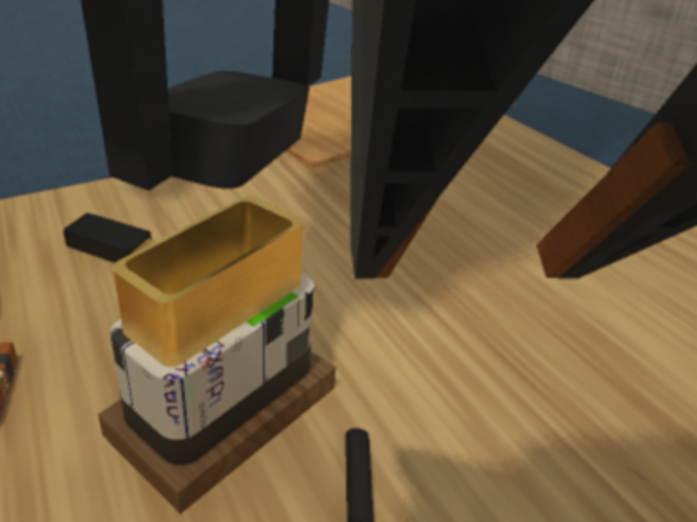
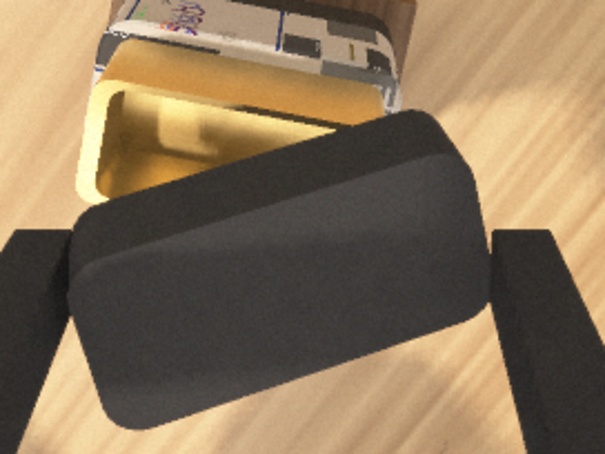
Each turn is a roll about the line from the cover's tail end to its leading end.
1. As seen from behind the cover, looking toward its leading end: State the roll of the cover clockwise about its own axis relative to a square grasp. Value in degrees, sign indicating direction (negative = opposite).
-12
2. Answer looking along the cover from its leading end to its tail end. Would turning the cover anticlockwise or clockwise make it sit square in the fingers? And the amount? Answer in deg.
anticlockwise, 12°
